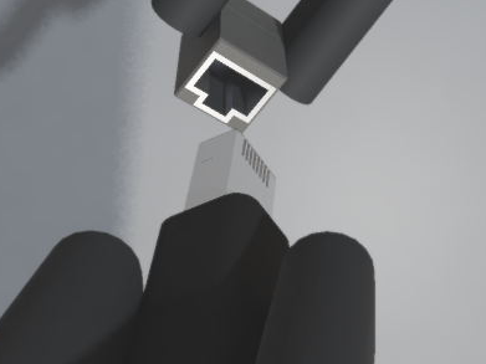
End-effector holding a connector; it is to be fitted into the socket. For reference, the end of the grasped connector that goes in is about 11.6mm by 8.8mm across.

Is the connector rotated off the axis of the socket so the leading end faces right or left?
Right
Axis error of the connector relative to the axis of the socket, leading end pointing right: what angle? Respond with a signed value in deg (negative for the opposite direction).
7
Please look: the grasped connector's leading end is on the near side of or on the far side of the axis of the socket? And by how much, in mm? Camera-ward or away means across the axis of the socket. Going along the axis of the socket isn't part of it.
3.7 mm to the near side
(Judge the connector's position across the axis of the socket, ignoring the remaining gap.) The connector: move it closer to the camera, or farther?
Farther
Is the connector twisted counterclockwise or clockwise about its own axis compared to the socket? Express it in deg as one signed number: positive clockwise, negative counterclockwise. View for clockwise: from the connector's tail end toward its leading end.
24
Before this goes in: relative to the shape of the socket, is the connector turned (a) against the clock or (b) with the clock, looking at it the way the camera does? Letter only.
b
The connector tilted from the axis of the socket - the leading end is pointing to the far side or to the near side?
Near side
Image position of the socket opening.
[231, 87]
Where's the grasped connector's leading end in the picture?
[238, 160]
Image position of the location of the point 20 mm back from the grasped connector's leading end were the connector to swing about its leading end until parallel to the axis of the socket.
[239, 246]
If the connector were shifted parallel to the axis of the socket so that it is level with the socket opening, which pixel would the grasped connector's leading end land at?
[237, 70]
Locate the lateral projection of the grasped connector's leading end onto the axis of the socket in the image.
[230, 181]
